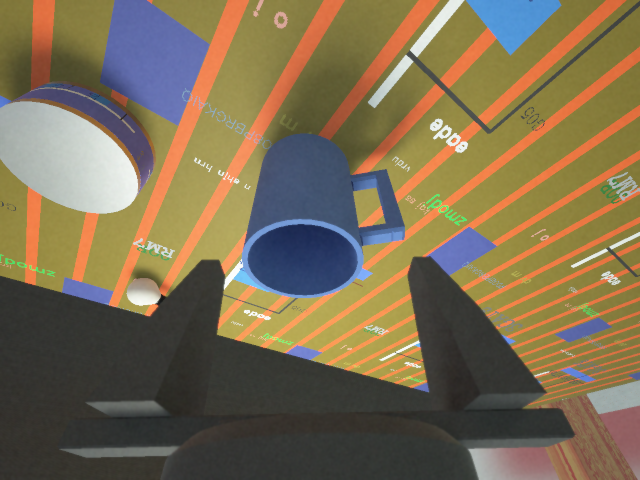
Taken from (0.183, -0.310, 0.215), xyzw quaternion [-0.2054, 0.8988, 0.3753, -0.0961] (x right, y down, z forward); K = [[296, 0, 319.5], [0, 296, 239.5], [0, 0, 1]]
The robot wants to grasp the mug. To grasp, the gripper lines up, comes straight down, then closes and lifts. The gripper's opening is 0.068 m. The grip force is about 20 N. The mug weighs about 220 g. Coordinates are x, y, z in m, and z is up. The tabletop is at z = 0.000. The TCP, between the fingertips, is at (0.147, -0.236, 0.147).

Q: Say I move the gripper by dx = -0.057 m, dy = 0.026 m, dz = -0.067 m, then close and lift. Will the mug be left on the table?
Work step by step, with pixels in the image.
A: Open fingertips: (325, 233) and (431, 231)
Their height above the table: 0.080 m
Way in: clear.
The fingers overlap it by 0.018 m from their tips.
Width at the pads: 0.035 m
Once gripped, the pads press on it about 5° from head-on.
Weight: about 220 g
Center of mass: (313, 206), 0.039 m horizontally from the middle of where it's gripped
The pads can hold that.
Answer: No

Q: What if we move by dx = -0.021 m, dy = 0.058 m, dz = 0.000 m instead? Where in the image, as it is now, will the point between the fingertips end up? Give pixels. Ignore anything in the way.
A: (305, 343)

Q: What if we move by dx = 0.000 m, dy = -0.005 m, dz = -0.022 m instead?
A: (321, 217)

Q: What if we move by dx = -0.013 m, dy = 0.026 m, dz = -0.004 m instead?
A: (318, 301)

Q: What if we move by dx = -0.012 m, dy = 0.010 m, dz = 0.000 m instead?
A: (333, 289)
